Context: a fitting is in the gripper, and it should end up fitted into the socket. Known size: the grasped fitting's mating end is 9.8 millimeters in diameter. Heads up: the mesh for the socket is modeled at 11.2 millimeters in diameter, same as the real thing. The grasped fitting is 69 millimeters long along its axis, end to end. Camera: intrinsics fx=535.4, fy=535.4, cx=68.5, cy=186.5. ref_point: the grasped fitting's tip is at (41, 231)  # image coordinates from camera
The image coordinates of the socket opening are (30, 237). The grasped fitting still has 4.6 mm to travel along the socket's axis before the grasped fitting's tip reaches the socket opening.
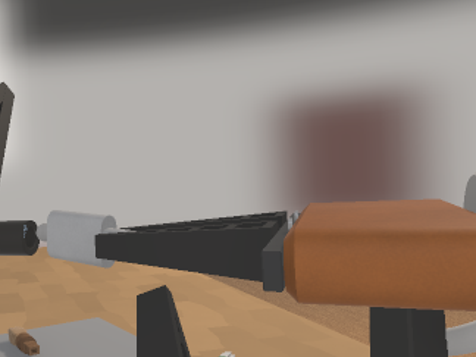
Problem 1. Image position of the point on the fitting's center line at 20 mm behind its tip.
(68, 235)
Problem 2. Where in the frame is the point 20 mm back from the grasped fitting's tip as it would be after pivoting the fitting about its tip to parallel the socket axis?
(74, 231)
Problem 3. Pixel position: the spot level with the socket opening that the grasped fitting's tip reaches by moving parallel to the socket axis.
(34, 231)
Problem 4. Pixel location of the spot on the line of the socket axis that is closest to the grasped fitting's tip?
(38, 237)
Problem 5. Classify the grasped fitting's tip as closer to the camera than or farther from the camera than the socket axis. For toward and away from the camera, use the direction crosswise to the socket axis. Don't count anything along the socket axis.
farther
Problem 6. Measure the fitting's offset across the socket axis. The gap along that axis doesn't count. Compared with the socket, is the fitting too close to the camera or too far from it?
Too far
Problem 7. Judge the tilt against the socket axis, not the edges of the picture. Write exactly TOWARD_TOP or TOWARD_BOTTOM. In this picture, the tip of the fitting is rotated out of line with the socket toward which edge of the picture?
TOWARD_TOP
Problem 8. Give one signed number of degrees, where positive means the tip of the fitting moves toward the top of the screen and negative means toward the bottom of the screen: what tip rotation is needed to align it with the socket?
-6
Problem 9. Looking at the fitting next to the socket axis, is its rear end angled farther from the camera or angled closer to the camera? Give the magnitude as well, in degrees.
16° closer
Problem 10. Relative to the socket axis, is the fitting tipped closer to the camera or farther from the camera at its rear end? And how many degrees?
16° closer
